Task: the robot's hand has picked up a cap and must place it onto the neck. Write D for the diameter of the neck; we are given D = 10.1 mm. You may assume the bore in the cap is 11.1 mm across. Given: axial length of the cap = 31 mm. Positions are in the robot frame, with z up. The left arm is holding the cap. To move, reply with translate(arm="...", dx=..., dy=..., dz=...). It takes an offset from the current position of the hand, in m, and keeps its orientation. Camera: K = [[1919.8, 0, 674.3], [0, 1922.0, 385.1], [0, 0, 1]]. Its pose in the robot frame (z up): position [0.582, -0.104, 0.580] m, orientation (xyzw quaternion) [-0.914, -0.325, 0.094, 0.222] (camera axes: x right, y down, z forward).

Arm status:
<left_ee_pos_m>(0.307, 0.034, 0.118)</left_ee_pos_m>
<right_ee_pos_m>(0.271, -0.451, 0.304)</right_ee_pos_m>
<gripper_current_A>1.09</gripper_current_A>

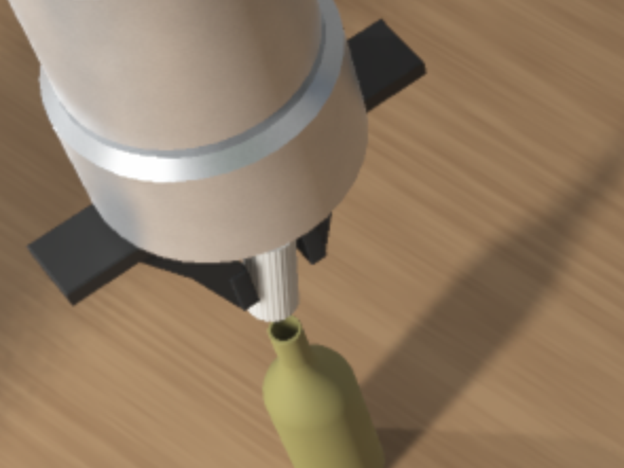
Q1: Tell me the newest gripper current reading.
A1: 1.09 A

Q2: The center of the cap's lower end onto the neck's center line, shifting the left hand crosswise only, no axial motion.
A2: translate(arm="left", dx=0.002, dy=-0.001, dz=0.000)
